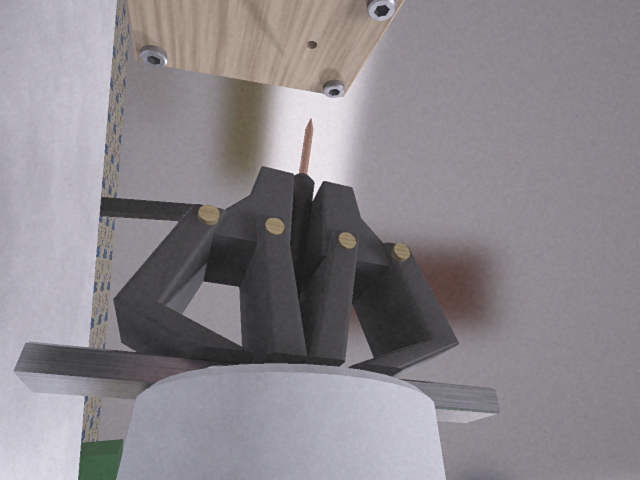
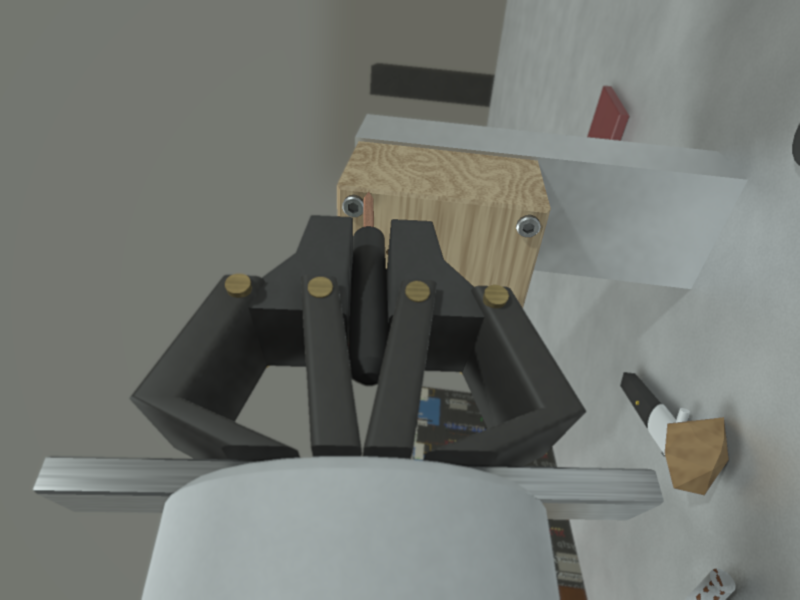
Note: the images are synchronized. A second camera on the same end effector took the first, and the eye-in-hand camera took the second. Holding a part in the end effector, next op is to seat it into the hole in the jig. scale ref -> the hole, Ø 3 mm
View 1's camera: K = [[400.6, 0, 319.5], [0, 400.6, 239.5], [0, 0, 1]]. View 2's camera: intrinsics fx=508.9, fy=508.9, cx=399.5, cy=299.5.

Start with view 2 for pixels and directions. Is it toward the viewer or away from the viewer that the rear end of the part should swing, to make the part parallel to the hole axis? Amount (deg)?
2° toward
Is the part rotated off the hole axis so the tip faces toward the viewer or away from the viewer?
Toward
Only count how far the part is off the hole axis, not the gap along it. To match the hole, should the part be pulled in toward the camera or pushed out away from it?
Pushed out
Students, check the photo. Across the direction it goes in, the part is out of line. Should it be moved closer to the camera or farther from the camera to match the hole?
Farther
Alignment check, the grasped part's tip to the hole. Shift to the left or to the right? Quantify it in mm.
11.3 mm right
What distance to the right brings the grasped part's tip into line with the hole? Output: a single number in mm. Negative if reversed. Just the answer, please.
11.3
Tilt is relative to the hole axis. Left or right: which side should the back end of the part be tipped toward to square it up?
Left
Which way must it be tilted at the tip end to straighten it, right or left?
right
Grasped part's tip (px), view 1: (311, 118)
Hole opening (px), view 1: (311, 45)
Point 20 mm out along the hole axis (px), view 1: (313, 111)
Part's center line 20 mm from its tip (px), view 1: (303, 172)
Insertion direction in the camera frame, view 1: [-0.03, -0.97, 0.25]
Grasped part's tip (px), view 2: (368, 192)
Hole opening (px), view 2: (390, 252)
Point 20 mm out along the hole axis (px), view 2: (381, 288)
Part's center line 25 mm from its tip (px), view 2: (368, 243)
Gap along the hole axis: 7.2 mm
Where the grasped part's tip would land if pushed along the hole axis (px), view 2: (372, 181)
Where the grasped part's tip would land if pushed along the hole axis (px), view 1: (310, 98)
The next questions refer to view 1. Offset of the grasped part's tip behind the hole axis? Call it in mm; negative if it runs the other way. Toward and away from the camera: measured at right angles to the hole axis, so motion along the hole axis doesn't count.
24.4
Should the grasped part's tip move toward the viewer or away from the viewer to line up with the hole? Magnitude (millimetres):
24.4 mm toward
